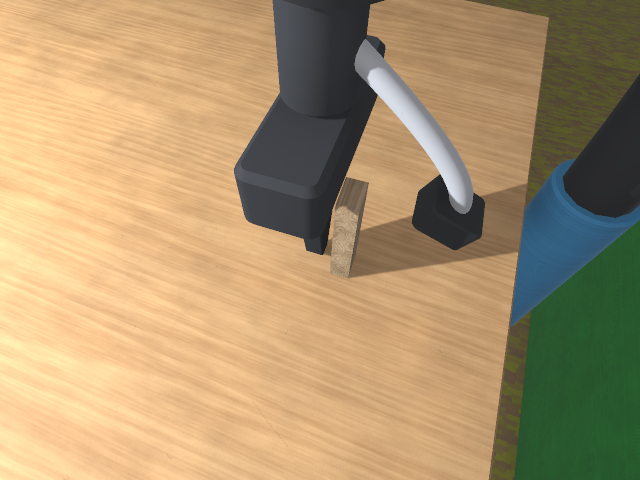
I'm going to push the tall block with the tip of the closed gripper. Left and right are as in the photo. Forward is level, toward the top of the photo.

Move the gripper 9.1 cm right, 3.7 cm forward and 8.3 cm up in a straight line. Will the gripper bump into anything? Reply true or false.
true
